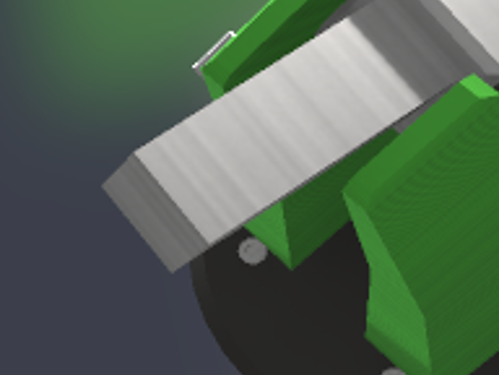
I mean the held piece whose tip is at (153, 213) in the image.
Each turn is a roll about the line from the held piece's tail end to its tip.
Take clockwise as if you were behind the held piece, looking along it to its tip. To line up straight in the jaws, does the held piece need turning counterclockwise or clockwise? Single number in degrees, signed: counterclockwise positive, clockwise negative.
-12.7

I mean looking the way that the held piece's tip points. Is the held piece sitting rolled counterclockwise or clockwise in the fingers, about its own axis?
Counterclockwise

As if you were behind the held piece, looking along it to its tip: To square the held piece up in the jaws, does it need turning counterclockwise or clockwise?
Clockwise
